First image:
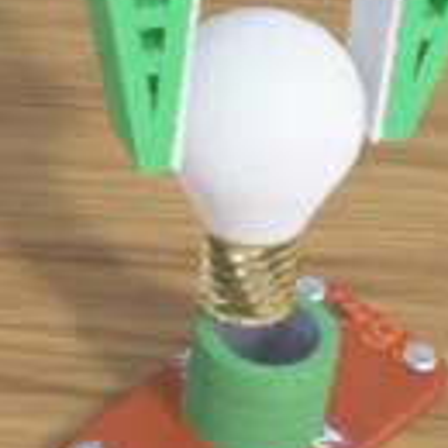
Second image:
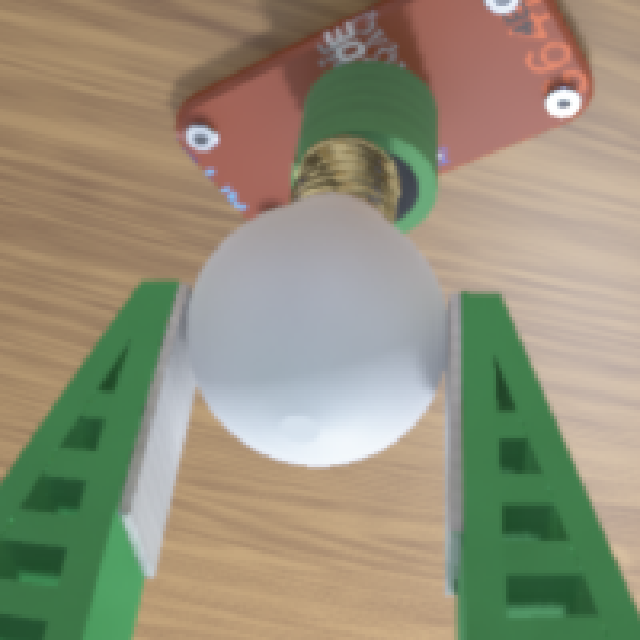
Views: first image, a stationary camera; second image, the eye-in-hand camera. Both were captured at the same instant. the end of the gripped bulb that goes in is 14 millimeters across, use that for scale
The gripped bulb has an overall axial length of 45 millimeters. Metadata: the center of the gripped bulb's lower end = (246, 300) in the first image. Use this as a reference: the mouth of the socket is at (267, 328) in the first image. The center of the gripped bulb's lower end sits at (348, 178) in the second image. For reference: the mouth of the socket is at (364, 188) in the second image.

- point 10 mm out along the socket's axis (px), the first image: (277, 275)
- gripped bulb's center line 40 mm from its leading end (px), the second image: (306, 392)
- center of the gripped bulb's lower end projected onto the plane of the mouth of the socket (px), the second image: (349, 167)
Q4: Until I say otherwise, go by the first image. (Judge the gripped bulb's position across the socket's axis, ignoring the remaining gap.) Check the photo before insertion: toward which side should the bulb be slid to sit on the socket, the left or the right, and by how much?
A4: The right, 3.5 mm
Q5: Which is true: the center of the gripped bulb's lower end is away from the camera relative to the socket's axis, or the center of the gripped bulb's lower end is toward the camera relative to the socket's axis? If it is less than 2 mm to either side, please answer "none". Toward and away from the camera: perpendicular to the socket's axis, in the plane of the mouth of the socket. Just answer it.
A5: away
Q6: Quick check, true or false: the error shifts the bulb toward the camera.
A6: False
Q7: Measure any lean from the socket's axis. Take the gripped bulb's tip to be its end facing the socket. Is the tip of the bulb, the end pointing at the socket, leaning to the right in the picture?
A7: Yes
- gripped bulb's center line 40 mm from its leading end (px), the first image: (262, 55)
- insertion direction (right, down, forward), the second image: [0.01, -0.67, 0.74]
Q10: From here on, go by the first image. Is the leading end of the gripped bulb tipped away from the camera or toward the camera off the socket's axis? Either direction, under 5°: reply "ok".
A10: toward
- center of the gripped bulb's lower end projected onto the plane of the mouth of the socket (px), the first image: (244, 312)
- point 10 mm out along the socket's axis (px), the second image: (359, 240)
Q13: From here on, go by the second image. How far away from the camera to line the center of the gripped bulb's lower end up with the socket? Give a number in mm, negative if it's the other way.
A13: 3.6
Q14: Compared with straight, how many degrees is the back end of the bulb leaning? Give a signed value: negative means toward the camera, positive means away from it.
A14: -8°
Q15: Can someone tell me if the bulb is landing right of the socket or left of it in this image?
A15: It's landing left of it.
